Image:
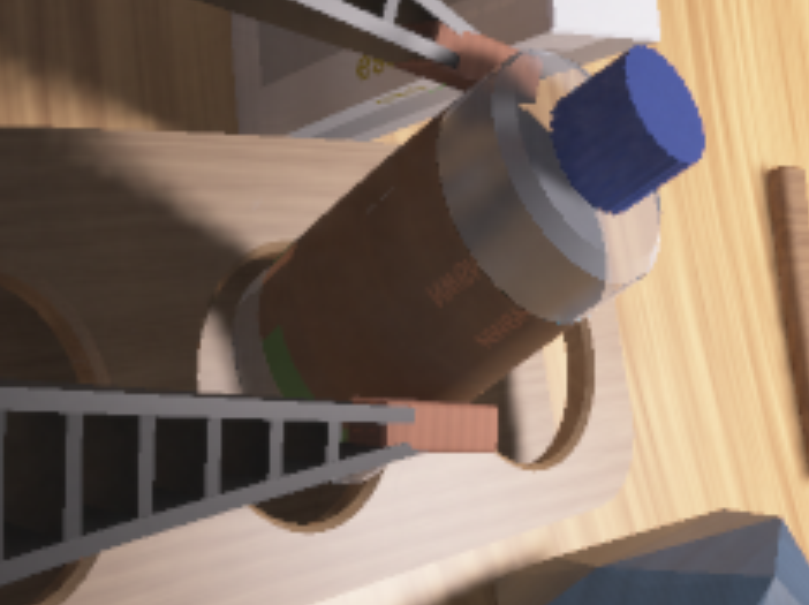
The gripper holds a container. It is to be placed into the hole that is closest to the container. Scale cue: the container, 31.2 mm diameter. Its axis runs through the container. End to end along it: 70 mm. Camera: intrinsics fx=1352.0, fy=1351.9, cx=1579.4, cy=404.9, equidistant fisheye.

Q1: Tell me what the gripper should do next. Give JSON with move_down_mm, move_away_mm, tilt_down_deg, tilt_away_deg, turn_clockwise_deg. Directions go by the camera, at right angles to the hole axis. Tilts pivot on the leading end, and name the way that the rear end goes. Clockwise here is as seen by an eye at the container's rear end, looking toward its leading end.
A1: {"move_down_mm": 0.3, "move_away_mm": 2.2, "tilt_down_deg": 17, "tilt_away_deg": -4, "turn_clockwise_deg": 0}

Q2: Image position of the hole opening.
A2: (301, 385)

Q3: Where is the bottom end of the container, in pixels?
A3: (311, 380)

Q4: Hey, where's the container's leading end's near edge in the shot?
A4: (245, 396)

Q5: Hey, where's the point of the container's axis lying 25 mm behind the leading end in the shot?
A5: (417, 289)

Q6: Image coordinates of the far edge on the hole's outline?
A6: (385, 362)

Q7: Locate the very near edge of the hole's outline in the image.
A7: (206, 412)

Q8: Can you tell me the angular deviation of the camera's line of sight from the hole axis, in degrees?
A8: 39

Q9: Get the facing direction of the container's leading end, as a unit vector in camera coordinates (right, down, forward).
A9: [-0.90, 0.44, -0.06]

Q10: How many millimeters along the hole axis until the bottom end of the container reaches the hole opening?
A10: 5.4 mm

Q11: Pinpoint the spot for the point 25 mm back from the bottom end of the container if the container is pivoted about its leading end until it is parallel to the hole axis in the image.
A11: (425, 350)

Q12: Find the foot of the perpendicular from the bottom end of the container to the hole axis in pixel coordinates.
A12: (323, 379)

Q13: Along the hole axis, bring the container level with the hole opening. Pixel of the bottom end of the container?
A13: (289, 386)
